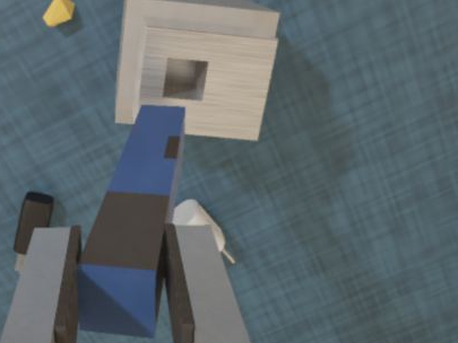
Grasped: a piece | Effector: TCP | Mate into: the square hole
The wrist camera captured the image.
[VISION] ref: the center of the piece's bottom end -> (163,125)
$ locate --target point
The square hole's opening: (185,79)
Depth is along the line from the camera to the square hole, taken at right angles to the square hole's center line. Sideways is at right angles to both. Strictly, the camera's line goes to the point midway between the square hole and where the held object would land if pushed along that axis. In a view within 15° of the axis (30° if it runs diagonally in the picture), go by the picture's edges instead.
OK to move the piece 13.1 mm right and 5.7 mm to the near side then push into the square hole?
No. Swing the piece's rear end 11.1 deg right, pivoting on its leading end. Twist it 6.4 deg clockwise, as seen from its rear end. Then make that move, and slide it straight in.

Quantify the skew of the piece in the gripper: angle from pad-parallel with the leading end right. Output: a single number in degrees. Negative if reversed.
10.5

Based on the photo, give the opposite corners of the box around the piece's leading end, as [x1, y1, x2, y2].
[141, 104, 185, 146]

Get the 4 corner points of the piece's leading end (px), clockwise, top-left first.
(141,104), (185,106), (184,146), (141,144)

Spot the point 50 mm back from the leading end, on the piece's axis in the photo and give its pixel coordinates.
(142,202)

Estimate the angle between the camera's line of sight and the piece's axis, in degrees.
23.6 deg

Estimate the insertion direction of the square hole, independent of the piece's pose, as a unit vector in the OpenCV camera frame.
[-0.02, -0.36, 0.93]

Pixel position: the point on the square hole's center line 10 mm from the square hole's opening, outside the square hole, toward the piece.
(188,86)

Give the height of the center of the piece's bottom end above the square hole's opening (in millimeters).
24.8 mm

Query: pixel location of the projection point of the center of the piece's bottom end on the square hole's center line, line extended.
(194,97)

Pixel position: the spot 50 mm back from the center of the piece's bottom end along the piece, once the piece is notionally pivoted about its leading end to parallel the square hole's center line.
(179,191)

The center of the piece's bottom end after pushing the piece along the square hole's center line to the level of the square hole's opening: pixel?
(157,104)
